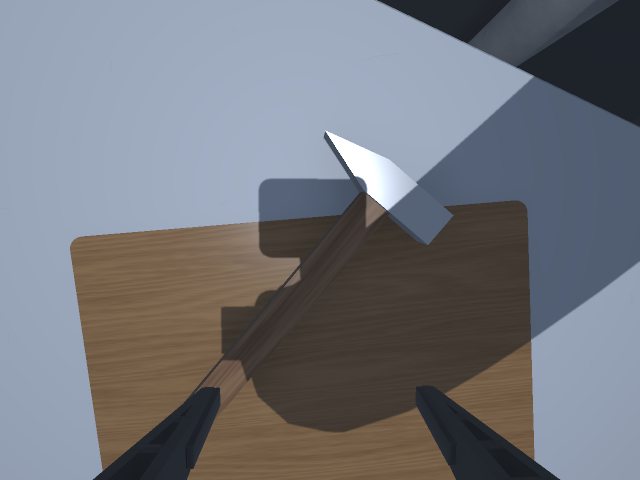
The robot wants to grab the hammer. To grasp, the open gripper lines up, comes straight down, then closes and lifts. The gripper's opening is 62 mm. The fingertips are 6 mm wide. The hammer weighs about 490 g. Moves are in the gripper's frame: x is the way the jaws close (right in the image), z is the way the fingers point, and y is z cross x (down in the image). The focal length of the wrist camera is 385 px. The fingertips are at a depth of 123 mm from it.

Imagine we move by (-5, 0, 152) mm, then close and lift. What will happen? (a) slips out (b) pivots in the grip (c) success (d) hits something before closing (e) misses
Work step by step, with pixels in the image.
Open fingertips: (260, 288) and (348, 289)
Their height above the table: 12 mm
Way in: clear.
The fingers overlap it by 7 mm from their tips.
Width at the pads: 34 mm
Once gripped, the pads press on it about 30° from head-on.
Weight: about 490 g
Center of mass: (374, 210), 76 mm horizontally from the middle of where it's gripped
That's more twist than the pads can resist.
Answer: b

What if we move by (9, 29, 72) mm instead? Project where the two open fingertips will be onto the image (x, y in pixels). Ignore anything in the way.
(270, 379) and (391, 379)

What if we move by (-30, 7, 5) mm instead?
(131, 409) and (320, 407)

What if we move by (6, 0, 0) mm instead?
(241, 396) and (435, 394)

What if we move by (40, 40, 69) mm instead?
(332, 403) and (453, 402)

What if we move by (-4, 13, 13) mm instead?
(219, 413) and (393, 411)

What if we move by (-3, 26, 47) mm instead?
(239, 400) and (378, 398)

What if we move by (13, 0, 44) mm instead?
(273, 345) and (416, 344)
